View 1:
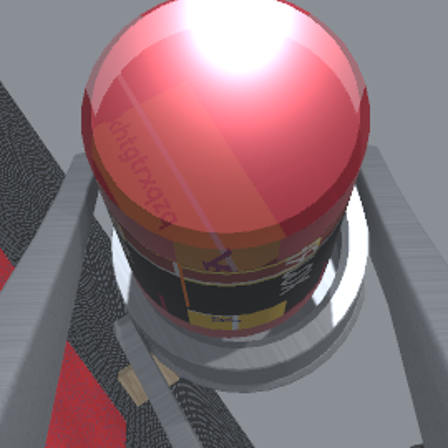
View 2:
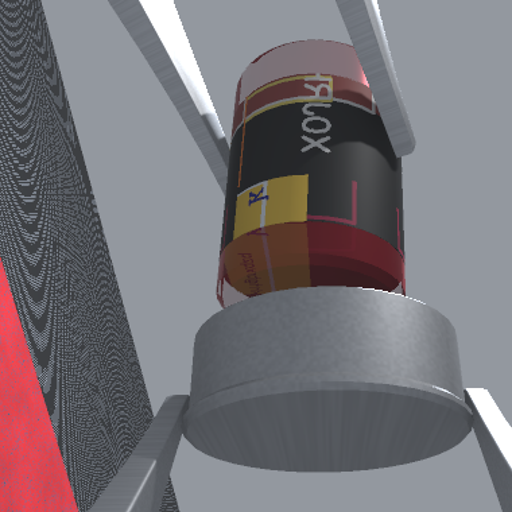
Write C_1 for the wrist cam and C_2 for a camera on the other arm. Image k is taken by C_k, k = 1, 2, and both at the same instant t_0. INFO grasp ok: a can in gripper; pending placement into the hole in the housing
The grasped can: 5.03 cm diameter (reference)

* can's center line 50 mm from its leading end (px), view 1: [227, 151]
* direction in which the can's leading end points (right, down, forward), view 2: [-0.02, 0.91, -0.41]
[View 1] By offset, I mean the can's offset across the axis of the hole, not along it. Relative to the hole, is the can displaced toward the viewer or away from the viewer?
Toward the viewer
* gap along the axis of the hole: 11 mm
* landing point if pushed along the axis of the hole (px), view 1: [231, 248]
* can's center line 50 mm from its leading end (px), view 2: [315, 154]
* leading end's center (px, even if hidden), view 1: [228, 234]
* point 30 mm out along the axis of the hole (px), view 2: [323, 252]
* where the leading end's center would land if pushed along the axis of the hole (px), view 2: [311, 346]
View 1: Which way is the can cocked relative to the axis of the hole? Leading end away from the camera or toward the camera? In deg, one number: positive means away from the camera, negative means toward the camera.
1
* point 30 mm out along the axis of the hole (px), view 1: [232, 190]
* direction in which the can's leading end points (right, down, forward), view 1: [-0.01, 0.51, 0.86]
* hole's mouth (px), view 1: [239, 233]
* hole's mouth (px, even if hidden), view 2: [325, 349]
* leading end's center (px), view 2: [310, 307]
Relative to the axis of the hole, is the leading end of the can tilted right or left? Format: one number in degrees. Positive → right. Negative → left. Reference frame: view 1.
-3
